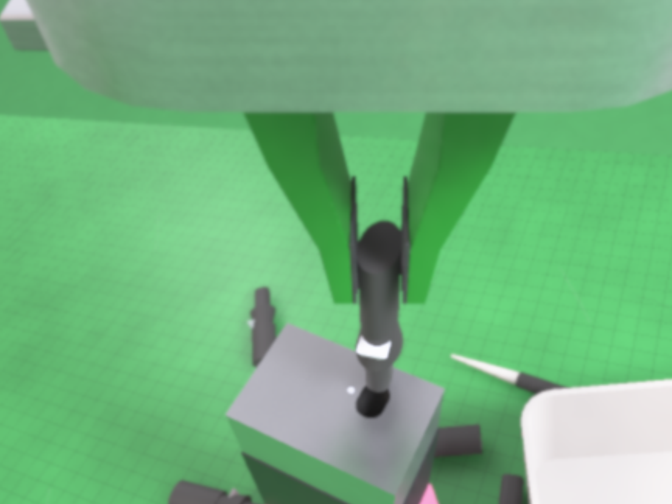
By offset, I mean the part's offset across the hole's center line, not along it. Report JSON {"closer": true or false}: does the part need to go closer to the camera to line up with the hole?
{"closer": true}

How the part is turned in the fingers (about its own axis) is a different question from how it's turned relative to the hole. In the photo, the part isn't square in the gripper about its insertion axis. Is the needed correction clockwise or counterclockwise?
Counterclockwise

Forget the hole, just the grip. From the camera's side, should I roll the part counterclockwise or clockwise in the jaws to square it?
counterclockwise

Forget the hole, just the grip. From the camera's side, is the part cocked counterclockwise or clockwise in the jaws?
clockwise

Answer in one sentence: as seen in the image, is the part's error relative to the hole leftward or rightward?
Its error is rightward.

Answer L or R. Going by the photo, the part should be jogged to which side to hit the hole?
L

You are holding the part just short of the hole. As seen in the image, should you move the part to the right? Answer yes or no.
No

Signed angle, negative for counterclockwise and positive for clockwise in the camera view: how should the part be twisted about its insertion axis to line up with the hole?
12°
